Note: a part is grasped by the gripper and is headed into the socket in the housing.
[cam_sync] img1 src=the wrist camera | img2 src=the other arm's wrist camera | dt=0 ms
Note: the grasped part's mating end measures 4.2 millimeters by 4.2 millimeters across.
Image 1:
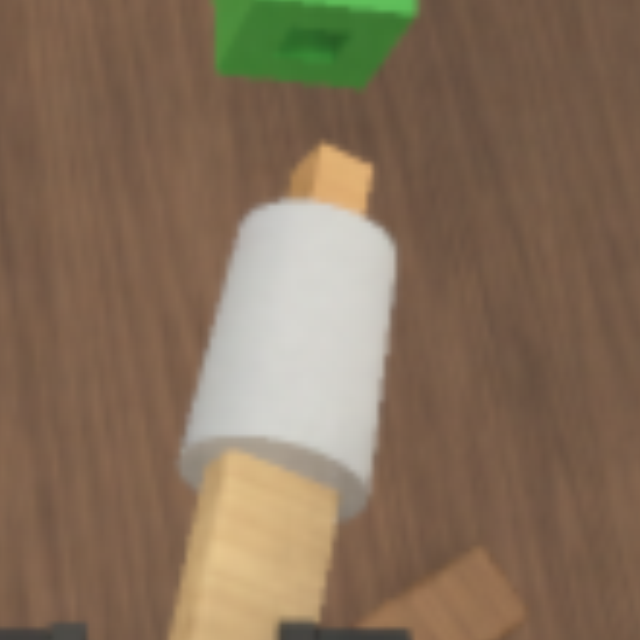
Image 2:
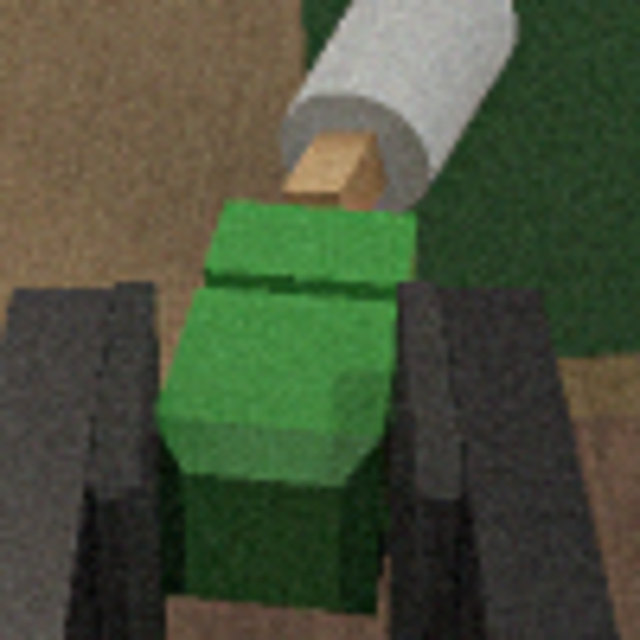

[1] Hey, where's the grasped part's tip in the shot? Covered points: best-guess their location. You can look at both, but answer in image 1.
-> [332, 167]
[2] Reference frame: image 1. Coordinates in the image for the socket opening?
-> [312, 45]
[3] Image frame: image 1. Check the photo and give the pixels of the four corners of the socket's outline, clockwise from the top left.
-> [291, 26], [352, 33], [333, 63], [273, 56]
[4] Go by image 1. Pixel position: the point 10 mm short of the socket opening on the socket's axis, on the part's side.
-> [316, 172]
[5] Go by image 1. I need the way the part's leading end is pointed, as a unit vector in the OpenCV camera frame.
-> [0.19, -0.86, 0.48]
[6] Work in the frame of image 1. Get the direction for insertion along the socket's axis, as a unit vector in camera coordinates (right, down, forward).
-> [-0.01, -0.95, 0.30]
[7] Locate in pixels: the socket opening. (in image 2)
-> [320, 289]
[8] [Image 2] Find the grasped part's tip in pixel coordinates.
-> [318, 215]
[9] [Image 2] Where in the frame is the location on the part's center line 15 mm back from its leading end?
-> [392, 92]
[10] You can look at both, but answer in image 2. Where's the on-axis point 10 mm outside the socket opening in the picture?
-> [339, 208]
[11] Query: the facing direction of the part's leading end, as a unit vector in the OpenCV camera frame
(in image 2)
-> [-0.37, 0.52, -0.76]
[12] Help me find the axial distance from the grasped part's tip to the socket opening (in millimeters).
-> 9
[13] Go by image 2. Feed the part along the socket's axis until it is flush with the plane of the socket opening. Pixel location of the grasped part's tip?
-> [298, 291]
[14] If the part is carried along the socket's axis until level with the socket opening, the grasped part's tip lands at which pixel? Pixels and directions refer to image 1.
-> [329, 49]
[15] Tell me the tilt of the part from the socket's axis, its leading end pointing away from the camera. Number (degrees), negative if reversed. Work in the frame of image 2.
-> +11
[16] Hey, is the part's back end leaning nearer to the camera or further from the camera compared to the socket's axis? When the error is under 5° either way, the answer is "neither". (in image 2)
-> Nearer
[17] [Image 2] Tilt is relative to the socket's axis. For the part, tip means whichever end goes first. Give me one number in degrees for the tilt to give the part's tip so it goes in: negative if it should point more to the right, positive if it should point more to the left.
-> -12°
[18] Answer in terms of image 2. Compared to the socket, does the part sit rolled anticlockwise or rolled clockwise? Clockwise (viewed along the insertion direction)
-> Clockwise
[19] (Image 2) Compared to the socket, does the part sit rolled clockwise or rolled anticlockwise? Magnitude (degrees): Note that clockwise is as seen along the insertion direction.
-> 12° clockwise
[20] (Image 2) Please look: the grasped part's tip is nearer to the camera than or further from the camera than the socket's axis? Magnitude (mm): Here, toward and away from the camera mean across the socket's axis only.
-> 1 mm further
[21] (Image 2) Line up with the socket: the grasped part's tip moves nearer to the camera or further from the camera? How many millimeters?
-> 1 mm nearer
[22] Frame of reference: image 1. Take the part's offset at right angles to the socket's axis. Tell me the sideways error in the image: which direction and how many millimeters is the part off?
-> Right, 1 mm
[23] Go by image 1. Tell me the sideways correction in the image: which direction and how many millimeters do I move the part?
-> Left, 1 mm
